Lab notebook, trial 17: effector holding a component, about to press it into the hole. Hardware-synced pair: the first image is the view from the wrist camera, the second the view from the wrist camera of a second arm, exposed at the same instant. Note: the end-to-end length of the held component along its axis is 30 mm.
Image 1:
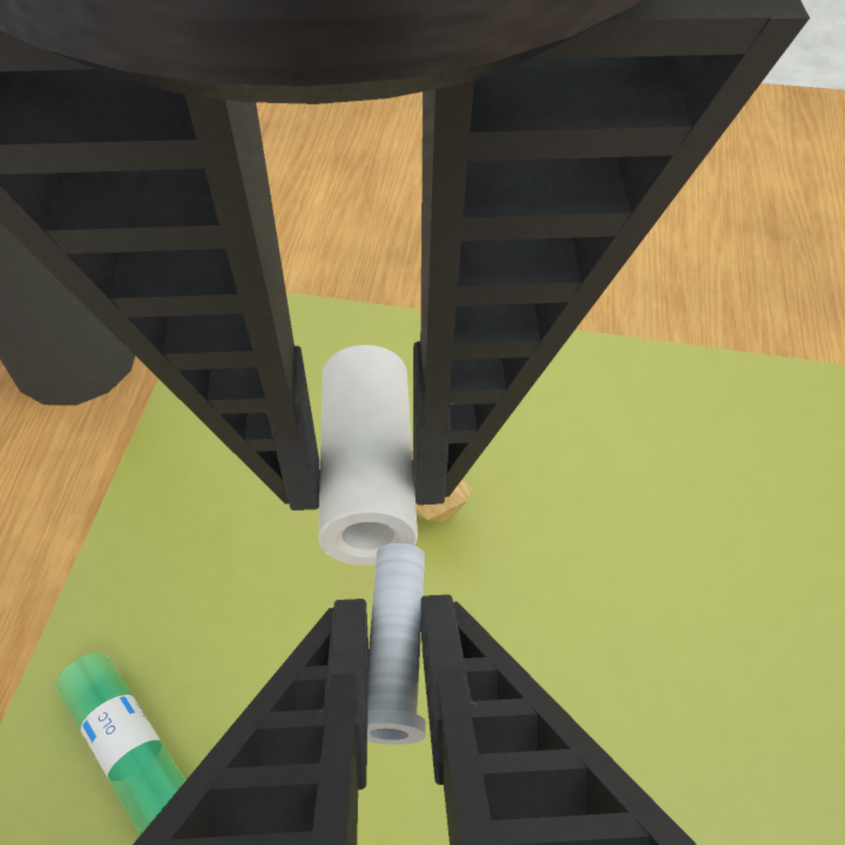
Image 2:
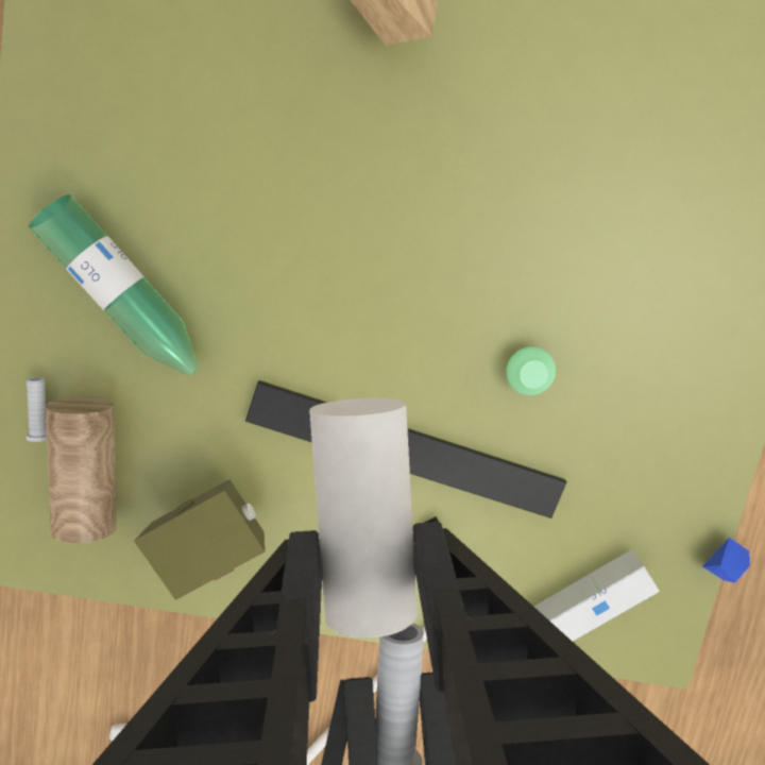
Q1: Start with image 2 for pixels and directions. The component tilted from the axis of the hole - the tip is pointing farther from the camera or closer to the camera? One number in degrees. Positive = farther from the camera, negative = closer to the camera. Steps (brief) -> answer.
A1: Tip at (401, 631)
20 mm back along its center line: (396, 726)
If it were straight, that would be at (407, 732)
The difference has a component of 6.4 px farther from the camera
At about 3.08 px/mm, that's 6.4 / 3.08 = 2.1 mm
Its back end leans asin(2.1 / 20) = 6° that way, so its tip points closer to the camera
=> -6
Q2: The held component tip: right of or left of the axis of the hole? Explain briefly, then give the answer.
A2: Tip at (401, 631), hole at (371, 617)
Gap along the axis ≈ 3.2 mm
Pushed straight in, it lands at (400, 615)
Its miss has a component of 29.5 px right
Scale that way ≈ 5.48 px/mm
Offset = 29.5 / 5.48 = 5.4 mm
=> right
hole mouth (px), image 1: (368, 540)
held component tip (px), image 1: (400, 554)
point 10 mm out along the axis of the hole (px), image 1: (369, 591)
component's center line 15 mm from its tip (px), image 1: (395, 640)
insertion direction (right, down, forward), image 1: [-0.06, -0.75, 0.66]
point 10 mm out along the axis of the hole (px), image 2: (374, 668)
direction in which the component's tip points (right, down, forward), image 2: [0.05, -0.97, -0.25]
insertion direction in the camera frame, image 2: [-0.06, -0.99, -0.15]
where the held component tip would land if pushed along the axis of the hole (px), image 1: (399, 538)
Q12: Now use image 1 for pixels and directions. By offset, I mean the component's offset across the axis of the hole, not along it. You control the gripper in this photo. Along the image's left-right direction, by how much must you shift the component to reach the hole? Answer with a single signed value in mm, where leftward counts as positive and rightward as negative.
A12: +5.4 mm
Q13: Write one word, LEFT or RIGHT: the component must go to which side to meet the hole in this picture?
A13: LEFT
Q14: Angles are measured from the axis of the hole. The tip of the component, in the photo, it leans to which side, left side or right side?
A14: right
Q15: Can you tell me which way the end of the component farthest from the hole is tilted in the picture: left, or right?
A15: Left
